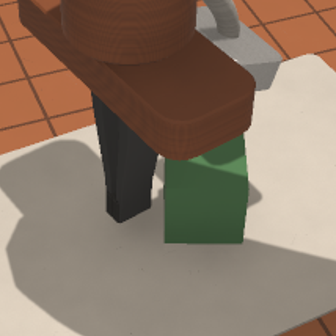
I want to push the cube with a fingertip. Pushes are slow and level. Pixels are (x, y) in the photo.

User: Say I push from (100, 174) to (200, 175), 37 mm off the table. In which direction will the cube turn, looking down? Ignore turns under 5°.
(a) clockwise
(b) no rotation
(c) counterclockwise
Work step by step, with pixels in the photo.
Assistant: In the photo, it goes mostly right.
The center of mass is at (204, 188). Projected to the push's height, it's at (205, 175).
The push's line passes through the center of mass.
Pushing right, through the center of mass, slides it with almost no turn.
Answer: b
